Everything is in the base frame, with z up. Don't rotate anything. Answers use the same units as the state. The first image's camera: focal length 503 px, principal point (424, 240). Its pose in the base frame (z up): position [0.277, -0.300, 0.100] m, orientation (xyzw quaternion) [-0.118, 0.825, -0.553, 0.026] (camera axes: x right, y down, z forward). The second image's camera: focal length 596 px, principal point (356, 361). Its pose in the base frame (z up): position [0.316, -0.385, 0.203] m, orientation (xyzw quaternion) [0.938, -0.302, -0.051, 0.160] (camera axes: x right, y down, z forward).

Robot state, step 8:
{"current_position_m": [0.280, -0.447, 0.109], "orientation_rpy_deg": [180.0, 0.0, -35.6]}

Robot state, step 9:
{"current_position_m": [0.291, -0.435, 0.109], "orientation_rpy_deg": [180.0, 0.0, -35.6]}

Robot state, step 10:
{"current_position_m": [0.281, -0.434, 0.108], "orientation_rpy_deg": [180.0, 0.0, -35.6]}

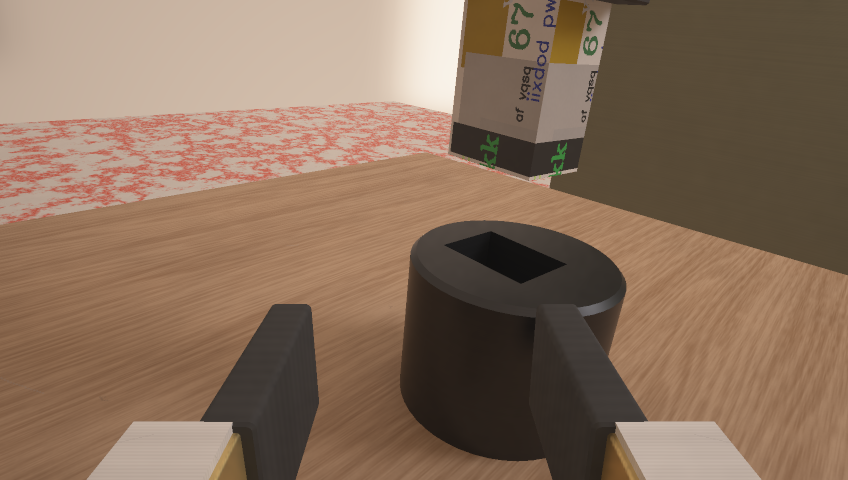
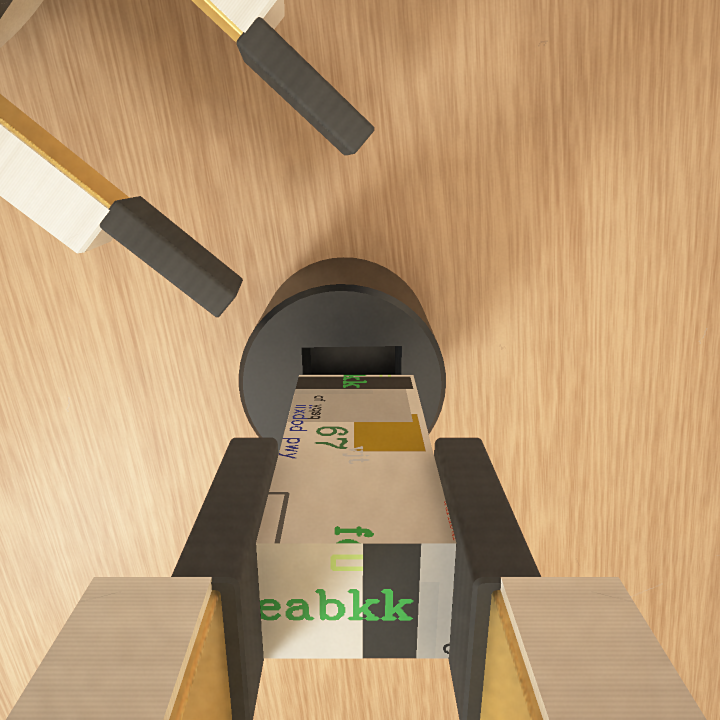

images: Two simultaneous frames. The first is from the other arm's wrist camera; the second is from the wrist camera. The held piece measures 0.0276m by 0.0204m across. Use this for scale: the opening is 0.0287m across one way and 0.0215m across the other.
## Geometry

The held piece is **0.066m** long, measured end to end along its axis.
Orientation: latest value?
[180.0, 0.0, -35.6]
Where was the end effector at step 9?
[0.291, -0.435, 0.109]
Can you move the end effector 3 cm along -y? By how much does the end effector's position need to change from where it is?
[0.000, -0.030, 0.000]
